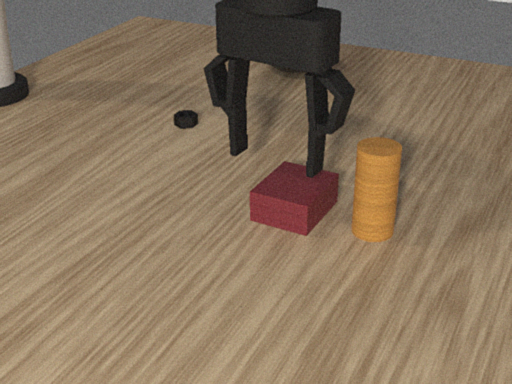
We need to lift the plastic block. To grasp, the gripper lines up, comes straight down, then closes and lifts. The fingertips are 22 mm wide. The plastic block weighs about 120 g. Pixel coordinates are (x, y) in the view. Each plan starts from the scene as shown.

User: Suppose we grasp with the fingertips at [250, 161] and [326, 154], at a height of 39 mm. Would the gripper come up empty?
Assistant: Yes

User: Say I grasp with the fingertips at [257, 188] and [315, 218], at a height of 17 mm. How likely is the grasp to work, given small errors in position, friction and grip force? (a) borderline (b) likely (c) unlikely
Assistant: b

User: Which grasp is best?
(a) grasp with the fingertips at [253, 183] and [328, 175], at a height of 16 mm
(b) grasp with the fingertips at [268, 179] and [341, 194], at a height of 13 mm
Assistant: (b)
